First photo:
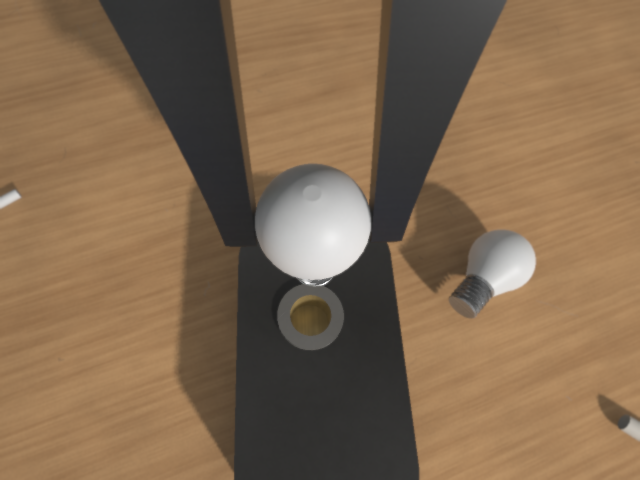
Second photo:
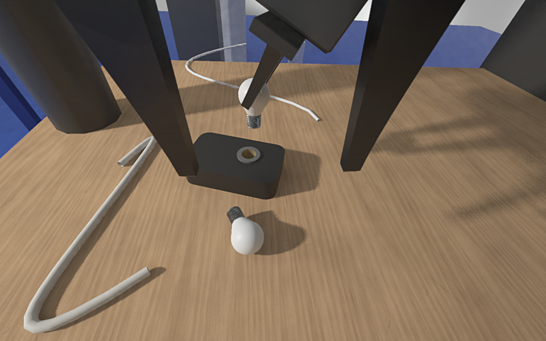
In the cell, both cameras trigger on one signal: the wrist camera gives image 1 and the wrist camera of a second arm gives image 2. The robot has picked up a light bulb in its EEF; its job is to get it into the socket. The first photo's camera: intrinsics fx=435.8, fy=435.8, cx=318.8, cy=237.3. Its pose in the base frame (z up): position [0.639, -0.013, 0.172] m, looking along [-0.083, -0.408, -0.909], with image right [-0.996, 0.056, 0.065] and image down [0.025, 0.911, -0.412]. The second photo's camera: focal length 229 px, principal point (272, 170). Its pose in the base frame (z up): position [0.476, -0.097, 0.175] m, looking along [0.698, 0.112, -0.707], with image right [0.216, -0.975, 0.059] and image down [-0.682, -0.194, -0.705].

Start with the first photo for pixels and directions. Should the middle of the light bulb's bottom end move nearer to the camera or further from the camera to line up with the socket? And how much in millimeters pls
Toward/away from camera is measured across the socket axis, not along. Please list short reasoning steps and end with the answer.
The first photo: lower end at (314, 266), socket at (310, 315)
The second photo: lower end at (253, 125), socket at (248, 153)
Let g be the gap along the axis, d the offset away from the first photo's camera, and s the offset to the right in the first photo
s ≈ -1.4 mm
In the first photo it looks 12.6 mm out along the axis: 0.25 g + 0.97 d + 0.02 s = 12.6
In the second photo it looks 23.6 mm out along the axis: 0.75 g - 0.33 d - 0.57 s = 23.6
Solving: g = 32.5 mm, d = 4.7 mm
=> Nearer, 4.7 mm
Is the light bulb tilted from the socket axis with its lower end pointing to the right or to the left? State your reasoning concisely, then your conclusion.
Lower end at (314, 266)
30 mm back along its center line: (312, 214)
If it were straight, that would be at (322, 213)
The difference has a component of 9.6 px to the left
At about 4.98 px/mm, that's 9.6 / 4.98 = 1.9 mm
Its top leans asin(1.9 / 30) = 4° that way, so its lower end points to the right
=> Right
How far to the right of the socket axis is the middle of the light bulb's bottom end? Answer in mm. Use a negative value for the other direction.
-1.4
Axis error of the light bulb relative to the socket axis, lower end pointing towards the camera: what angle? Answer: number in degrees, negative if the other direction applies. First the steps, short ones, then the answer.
Lower end at (314, 266)
30 mm back along its center line: (312, 214)
If it were straight, that would be at (322, 213)
The difference has a component of 2.0 px nearer to the camera
At about 4.42 px/mm, that's 2.0 / 4.42 = 0.5 mm
Its top leans asin(0.5 / 30) = 1° that way, so its lower end points further from the camera
=> -1
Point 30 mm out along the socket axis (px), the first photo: (316, 286)
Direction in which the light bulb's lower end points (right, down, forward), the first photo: [0.00, 0.41, 0.91]
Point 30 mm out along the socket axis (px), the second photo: (248, 127)
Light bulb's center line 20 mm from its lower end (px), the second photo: (254, 102)
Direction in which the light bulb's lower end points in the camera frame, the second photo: [-0.07, 0.75, 0.66]
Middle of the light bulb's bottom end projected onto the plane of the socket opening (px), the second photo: (253, 154)
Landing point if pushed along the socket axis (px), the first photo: (309, 300)
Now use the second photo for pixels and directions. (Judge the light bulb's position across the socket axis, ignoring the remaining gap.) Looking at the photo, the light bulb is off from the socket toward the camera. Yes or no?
Yes
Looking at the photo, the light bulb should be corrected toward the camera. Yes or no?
No
